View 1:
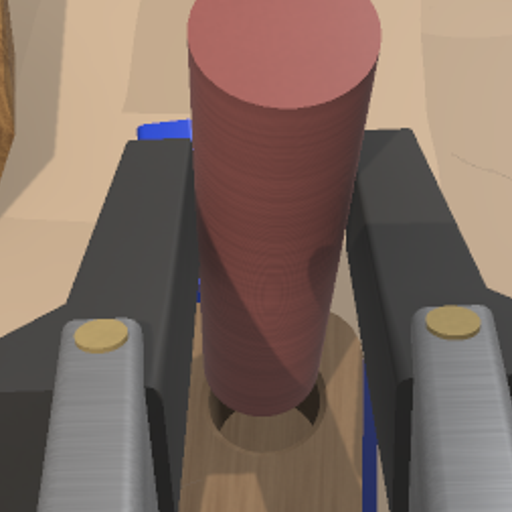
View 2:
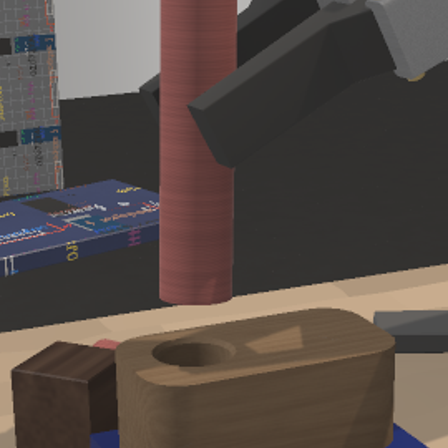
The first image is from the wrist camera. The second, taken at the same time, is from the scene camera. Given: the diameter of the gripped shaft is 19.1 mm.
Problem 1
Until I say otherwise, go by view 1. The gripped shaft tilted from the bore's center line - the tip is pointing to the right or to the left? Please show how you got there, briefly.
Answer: Tip at [261, 362]
50 mm back along its center line: [272, 198]
If it were straight, that would be at [248, 176]
The difference has a component of 22.1 px to the right
At about 8.06 px/mm, that's 22.1 / 8.06 = 2.7 mm
Its rear end leans asin(2.7 / 50) = 3° that way, so its tip points to the left
Answer: left
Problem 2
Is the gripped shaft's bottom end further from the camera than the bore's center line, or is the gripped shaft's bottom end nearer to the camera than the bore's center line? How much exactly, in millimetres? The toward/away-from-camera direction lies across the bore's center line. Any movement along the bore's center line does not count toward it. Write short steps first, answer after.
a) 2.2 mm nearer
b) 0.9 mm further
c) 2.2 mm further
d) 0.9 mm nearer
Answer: View 1: tip at [261, 362], bore at [263, 397]
View 2: tip at [195, 296], bore at [193, 351]
Let g be the gap along the axis, d the offset away from view 1's camera, and s the offset to the right in view 1
s ≈ -0.1 mm
In view 1 it looks 5.7 mm out along the axis: 0.43 g + 0.9 d = 5.7
In view 2 it looks 14.3 mm out along the axis: 0.94 g - 0.17 d + 0.31 s = 14.3
Solving: g = 15.1 mm, d = -0.9 mm
Answer: d
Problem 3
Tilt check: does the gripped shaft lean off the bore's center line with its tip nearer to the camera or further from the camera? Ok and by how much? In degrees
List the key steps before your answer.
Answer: Tip at [261, 362]
50 mm back along its center line: [272, 198]
If it were straight, that would be at [248, 176]
The difference has a component of 22.6 px nearer to the camera
At about 6.49 px/mm, that's 22.6 / 6.49 = 3.5 mm
Its rear end leans asin(3.5 / 50) = 4° that way, so its tip points further from the camera
Answer: further, 4°
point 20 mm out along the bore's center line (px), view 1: [260, 343]
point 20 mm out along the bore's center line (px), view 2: [192, 279]
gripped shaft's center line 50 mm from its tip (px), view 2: [197, 103]
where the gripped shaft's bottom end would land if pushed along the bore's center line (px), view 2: [197, 350]
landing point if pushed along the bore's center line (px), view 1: [263, 401]
